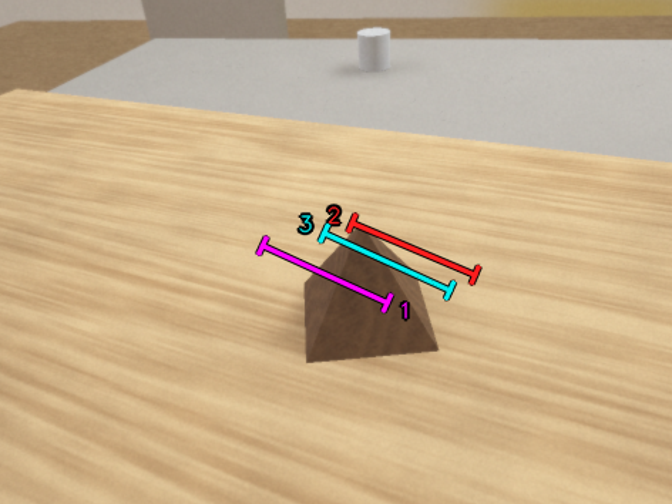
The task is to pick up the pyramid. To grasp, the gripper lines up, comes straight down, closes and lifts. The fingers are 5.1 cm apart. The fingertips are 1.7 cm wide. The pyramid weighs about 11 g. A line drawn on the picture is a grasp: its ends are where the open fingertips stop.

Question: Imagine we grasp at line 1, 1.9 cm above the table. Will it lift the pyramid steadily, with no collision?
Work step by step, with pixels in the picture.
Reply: Open fingertips: (262, 245) and (387, 302)
Way in: clear.
The fingers overlap it by 1.5 cm from their tips.
They meet a corner or a slope.
That's too steep for friction to hold.
Answer: No
